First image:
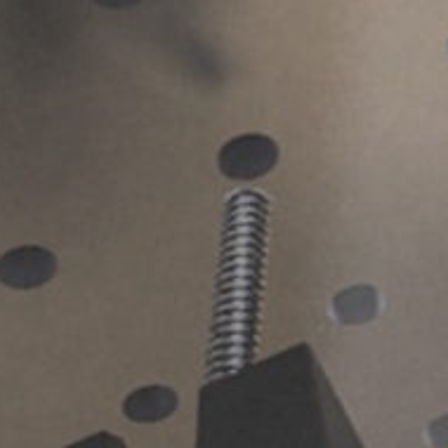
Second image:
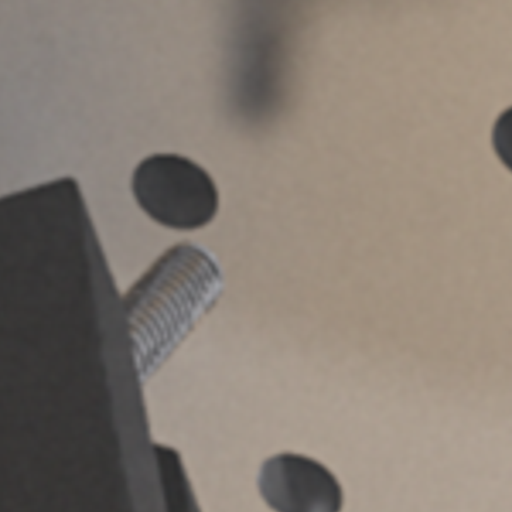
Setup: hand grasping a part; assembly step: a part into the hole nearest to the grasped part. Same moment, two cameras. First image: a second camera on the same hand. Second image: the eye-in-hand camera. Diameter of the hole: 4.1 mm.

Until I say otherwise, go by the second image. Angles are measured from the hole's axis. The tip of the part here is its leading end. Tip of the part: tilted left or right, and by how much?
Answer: Right by 11°
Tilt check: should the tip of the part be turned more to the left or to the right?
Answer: left
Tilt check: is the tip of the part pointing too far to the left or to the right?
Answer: right
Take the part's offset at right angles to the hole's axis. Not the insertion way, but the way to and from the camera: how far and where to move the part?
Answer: 1.5 mm farther from the camera
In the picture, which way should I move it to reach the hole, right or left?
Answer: left
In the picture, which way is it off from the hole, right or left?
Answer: right
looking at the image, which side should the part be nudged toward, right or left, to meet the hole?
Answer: left
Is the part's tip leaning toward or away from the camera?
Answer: It's leaning away from the camera.
